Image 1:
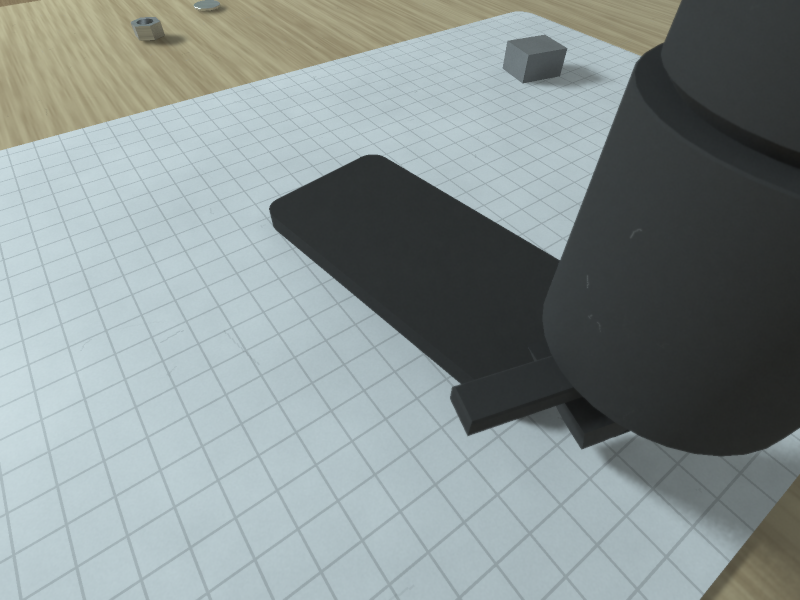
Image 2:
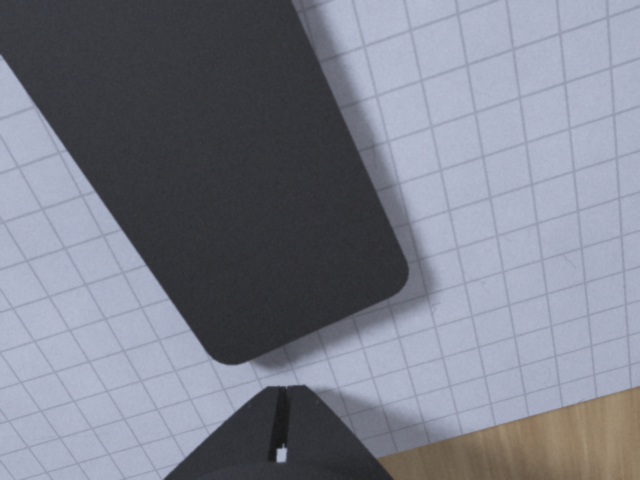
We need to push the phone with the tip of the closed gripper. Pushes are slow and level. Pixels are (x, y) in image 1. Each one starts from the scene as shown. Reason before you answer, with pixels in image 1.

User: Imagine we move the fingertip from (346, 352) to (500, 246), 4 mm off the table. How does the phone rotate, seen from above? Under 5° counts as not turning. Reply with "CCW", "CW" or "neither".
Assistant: Center of mass: (427, 256)
Looking along the push, its line passes 16 mm right of the center of mass.
Pushing on the right turns it counterclockwise.
Answer: CCW

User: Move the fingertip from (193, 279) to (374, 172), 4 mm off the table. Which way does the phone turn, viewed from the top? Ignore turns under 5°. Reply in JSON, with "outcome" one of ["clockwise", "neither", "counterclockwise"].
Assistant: Center of mass: (427, 256)
Looking along the push, its line passes 60 mm left of the center of mass.
Pushing on the left turns it clockwise.
Answer: {"outcome": "clockwise"}

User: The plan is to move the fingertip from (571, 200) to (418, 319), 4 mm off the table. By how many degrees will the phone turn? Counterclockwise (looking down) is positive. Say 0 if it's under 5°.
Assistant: Center of mass: (427, 256)
Looking along the push, its line passes 21 mm left of the center of mass.
Pushing on the left turns it clockwise.
Answer: -43

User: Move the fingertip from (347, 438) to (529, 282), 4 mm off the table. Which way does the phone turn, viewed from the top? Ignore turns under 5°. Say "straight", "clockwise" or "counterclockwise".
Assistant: Center of mass: (427, 256)
Looking along the push, its line passes 39 mm right of the center of mass.
Pushing on the right turns it counterclockwise.
Answer: counterclockwise

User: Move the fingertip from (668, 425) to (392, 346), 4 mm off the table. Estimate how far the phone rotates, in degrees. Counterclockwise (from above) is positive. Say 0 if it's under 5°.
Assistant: Center of mass: (427, 256)
Looking along the push, its line passes 49 mm left of the center of mass.
Pushing on the left turns it clockwise.
Answer: -29

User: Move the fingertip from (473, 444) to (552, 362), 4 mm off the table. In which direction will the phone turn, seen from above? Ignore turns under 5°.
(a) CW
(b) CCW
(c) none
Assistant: Center of mass: (427, 256)
Looking along the push, its line passes 67 mm right of the center of mass.
Pushing on the right turns it counterclockwise.
Answer: b
